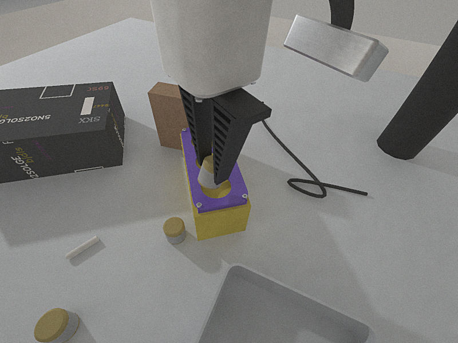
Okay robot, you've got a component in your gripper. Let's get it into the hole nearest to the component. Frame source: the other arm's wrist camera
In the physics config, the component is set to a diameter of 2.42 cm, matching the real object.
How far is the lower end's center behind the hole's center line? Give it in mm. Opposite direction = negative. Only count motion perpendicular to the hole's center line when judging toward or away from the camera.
-7
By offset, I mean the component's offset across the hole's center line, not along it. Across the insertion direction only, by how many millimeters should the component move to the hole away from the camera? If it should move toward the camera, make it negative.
+7 mm
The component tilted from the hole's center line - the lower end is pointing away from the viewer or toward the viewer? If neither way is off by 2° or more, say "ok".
Toward
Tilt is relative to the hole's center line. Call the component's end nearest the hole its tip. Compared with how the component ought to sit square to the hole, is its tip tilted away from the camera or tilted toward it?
Toward it
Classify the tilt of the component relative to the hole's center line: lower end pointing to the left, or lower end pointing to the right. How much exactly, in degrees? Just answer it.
Left, 16°
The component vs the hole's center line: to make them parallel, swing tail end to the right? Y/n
No
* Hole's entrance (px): (216, 185)
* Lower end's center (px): (208, 182)
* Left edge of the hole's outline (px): (200, 185)
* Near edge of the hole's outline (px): (216, 198)
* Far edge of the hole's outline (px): (215, 173)
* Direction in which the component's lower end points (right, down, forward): [-0.32, 0.74, 0.59]
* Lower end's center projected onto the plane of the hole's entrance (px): (209, 190)
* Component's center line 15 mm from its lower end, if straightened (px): (208, 173)
